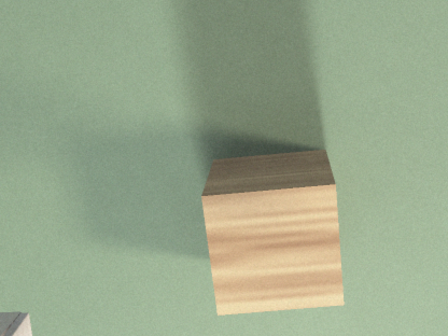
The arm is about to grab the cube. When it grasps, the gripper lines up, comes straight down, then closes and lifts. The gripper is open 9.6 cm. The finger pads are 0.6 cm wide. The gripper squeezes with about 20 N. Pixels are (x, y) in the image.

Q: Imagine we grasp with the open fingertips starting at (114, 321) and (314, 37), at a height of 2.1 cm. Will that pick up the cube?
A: No
